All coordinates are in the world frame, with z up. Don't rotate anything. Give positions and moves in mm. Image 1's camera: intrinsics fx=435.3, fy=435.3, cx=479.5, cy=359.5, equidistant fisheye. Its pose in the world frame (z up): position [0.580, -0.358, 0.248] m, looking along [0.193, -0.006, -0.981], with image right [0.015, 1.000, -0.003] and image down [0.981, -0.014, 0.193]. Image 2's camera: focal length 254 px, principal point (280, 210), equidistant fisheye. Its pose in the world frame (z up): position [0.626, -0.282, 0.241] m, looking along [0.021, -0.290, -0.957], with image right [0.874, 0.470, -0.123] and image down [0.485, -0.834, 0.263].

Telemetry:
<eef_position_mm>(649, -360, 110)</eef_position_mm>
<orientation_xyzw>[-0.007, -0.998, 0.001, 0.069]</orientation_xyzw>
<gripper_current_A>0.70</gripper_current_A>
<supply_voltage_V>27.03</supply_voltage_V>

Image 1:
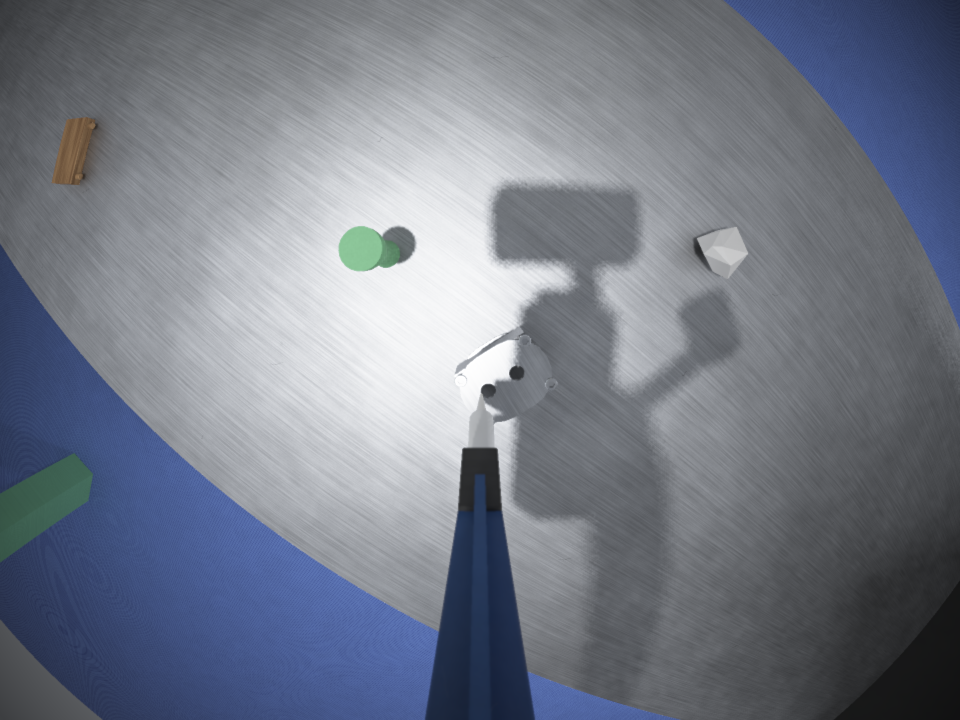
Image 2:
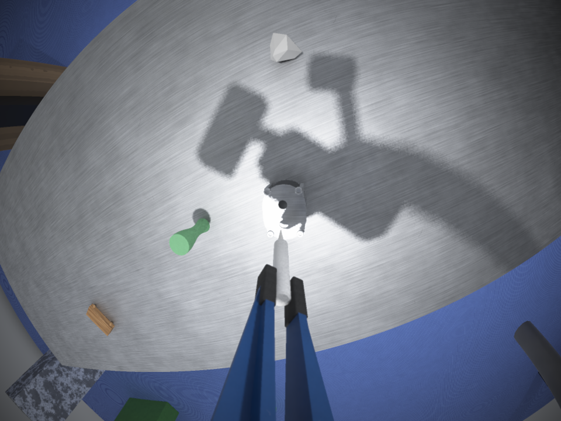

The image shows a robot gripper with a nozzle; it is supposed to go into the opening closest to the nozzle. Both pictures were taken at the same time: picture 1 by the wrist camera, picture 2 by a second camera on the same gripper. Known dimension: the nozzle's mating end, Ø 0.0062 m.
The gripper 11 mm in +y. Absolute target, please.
(649, -349, 110)
